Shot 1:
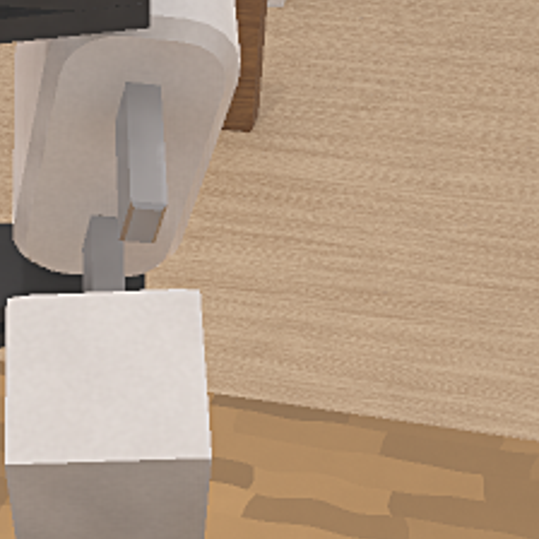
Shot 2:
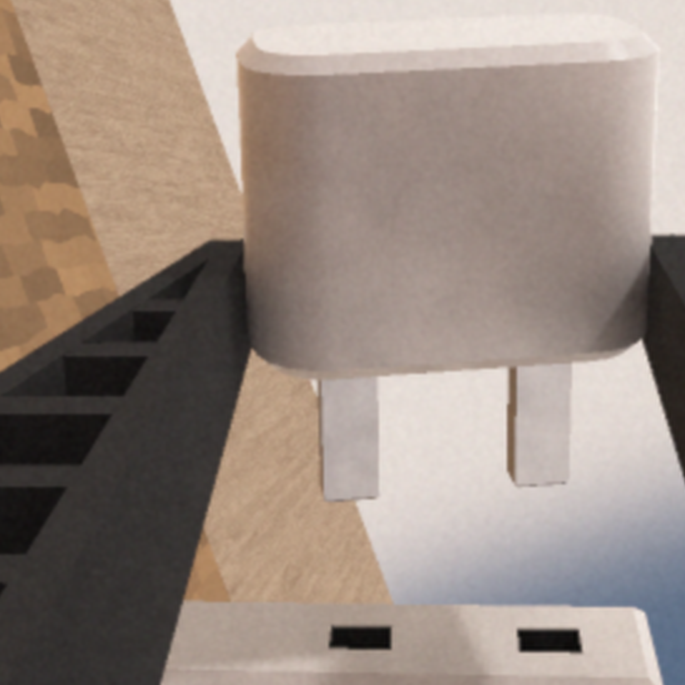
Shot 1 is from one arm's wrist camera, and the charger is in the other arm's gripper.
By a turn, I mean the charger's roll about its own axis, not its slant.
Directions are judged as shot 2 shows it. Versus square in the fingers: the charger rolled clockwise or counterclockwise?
counterclockwise
